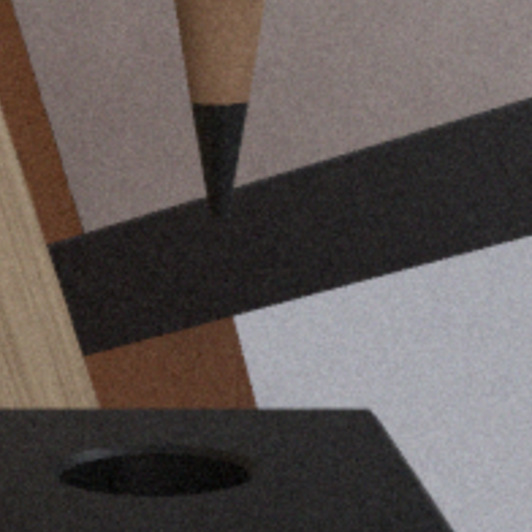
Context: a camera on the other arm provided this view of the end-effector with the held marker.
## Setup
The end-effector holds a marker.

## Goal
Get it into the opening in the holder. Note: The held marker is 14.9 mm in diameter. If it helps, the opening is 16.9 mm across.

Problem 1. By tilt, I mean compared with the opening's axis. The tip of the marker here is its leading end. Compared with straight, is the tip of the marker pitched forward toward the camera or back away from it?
The tip is pitched back away from the camera.
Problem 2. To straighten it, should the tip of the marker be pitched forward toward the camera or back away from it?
The tip should be pitched forward toward the camera.
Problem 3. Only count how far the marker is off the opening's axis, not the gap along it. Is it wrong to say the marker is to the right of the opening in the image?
No
